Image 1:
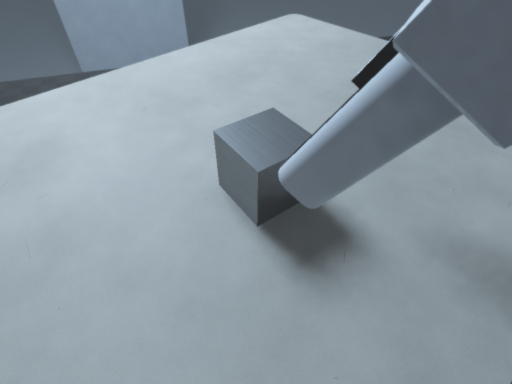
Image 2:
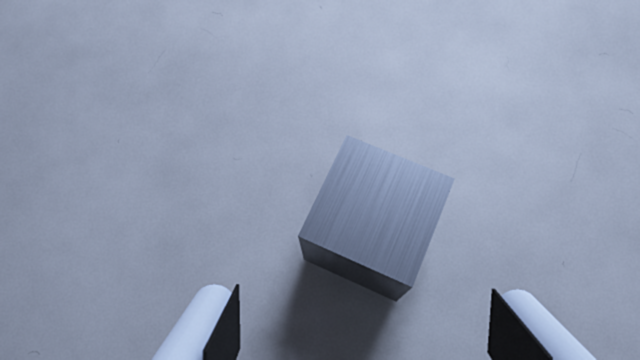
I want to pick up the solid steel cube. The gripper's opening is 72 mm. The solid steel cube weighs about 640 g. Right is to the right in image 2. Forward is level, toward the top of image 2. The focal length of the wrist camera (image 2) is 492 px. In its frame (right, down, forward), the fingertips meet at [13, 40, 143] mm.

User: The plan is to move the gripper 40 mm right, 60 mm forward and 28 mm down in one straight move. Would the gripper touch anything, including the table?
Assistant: Yes.

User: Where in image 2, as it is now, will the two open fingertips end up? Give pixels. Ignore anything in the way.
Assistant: [363, 161] and [552, 163]
